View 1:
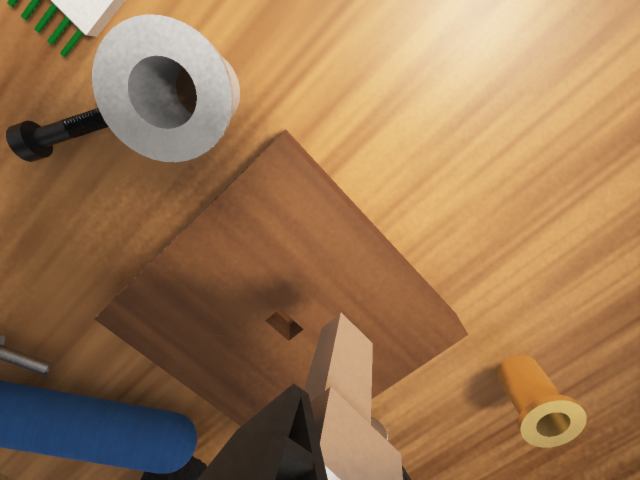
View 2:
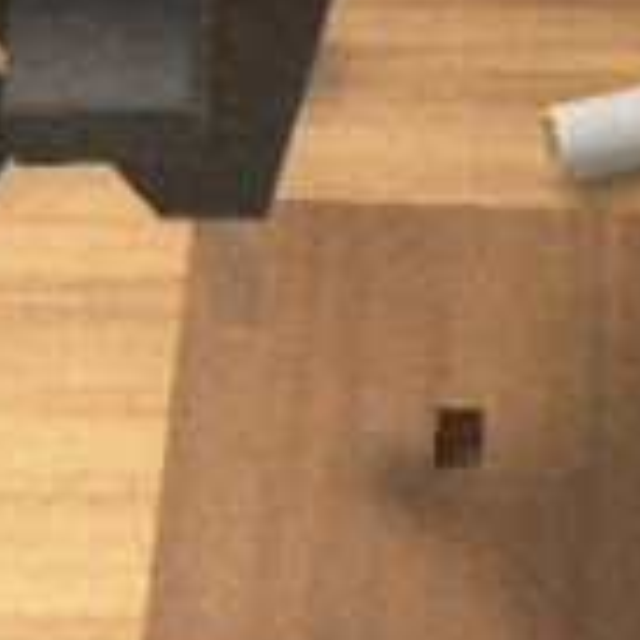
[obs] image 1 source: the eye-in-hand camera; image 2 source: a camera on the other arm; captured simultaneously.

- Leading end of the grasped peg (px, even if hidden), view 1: x=347, y=334
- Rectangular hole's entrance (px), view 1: x=284, y=325
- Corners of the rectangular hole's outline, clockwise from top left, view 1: x=265, y=320, x=280, y=308, x=303, y=329, x=288, y=341
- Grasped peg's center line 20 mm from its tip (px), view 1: x=337, y=401
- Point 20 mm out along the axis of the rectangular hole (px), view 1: x=277, y=373
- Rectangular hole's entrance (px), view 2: x=459, y=438
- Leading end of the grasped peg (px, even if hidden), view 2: x=239, y=290
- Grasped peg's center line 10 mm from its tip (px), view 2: x=229, y=242
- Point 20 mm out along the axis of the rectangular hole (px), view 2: x=455, y=333
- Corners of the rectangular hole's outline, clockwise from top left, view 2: x=436, y=406, x=484, y=408, x=481, y=469, x=433, y=468
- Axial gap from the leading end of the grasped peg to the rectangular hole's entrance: 30.0 mm
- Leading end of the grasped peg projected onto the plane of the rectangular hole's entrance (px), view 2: x=267, y=452
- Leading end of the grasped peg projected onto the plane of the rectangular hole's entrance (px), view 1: x=340, y=267
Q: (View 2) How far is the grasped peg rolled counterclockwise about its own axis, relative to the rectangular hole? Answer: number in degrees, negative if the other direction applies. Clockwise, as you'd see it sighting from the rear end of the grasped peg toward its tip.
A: 3.2
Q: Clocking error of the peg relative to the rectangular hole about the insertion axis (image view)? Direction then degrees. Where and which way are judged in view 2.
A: CCW 3.2 deg
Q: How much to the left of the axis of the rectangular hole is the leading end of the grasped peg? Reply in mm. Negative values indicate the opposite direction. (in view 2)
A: 24.7
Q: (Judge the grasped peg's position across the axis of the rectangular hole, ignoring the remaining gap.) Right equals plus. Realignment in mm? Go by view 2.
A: 24.7 mm
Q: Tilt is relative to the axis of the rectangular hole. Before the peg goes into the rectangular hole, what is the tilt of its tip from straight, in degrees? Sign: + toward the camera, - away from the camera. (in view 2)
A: -11.0°
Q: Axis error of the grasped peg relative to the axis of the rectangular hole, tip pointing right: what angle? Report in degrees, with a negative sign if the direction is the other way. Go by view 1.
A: 8.6
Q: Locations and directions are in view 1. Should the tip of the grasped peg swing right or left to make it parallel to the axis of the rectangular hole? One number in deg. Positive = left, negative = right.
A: 8.6
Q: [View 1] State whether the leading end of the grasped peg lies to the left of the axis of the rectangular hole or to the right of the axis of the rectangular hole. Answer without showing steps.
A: Right
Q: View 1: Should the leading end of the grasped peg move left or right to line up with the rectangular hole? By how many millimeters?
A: 15.0 mm left
